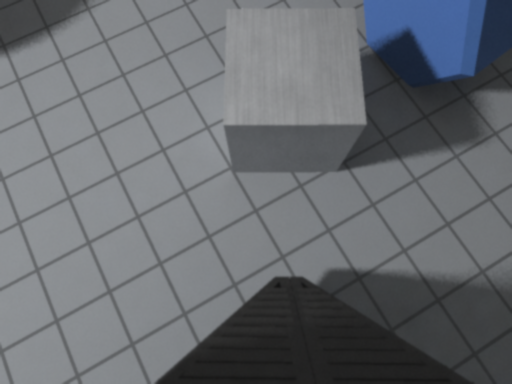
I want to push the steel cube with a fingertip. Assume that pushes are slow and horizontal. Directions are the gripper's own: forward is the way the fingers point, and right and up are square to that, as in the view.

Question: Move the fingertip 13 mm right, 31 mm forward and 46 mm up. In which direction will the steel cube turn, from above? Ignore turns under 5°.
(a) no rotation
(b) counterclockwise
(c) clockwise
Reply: b
